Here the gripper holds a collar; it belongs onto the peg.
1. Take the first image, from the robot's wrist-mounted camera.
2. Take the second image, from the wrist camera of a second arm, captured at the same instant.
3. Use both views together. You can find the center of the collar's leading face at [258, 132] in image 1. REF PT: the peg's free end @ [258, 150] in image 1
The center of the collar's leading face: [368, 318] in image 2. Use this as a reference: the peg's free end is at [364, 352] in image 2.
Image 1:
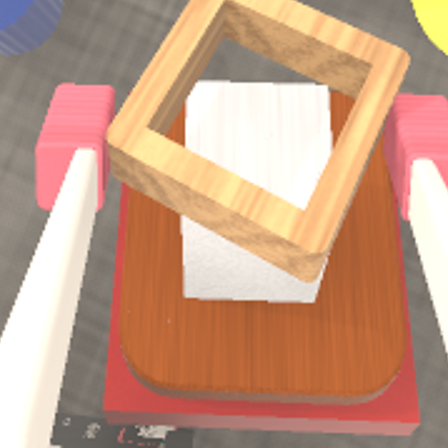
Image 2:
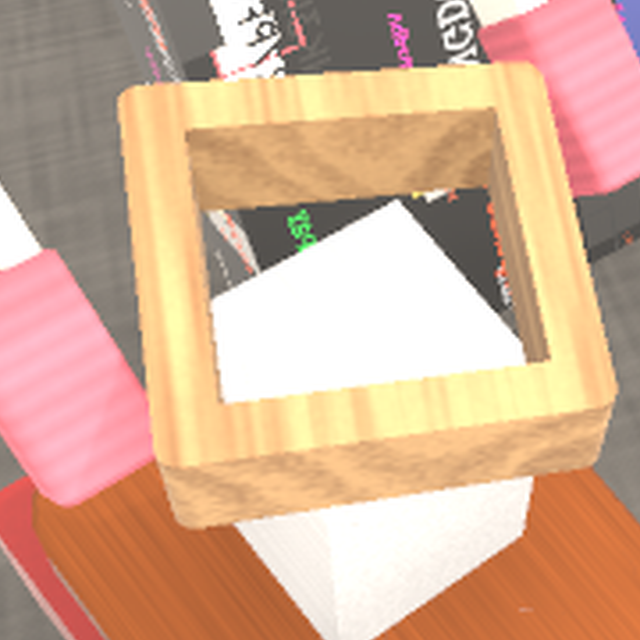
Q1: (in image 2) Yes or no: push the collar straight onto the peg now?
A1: No. Twist the collar 27 deg counterclockwise, as seen from its back end. Then push it straight on.
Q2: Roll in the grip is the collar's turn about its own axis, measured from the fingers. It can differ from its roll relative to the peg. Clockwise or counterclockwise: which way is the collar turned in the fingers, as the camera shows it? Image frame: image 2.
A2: clockwise
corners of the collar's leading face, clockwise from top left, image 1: [212, 4], [400, 92], [313, 288], [107, 174]
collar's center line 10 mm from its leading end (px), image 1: [261, 102]
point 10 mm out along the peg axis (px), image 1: [261, 123]
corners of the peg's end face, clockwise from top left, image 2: [168, 323], [397, 199], [552, 379], [328, 524]
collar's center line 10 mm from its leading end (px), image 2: [367, 260]
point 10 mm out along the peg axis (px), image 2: [363, 297]
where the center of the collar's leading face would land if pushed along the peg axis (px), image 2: [369, 352]
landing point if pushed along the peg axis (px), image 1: [256, 148]
